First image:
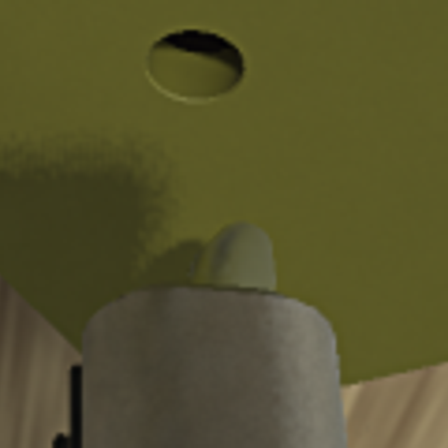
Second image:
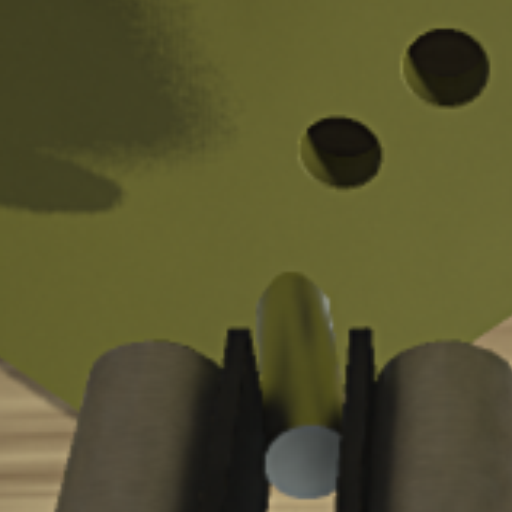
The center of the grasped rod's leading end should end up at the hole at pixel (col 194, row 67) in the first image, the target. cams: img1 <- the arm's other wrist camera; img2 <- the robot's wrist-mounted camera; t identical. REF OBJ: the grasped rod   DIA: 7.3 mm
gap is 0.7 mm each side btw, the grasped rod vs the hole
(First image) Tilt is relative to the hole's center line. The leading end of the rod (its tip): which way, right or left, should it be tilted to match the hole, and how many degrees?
Left, 10°

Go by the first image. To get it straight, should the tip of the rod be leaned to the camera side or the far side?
Lean it 11° to the camera side.

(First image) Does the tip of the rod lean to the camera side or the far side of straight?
It leans to the far side, by 11°.

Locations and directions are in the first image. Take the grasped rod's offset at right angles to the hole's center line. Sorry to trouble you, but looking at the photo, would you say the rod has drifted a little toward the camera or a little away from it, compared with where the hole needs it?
away

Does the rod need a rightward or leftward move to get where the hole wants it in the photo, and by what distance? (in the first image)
Leftward, 6 mm

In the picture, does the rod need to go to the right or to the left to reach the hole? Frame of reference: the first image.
It needs to go to the left.

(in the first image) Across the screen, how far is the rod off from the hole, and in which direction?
6 mm to the right
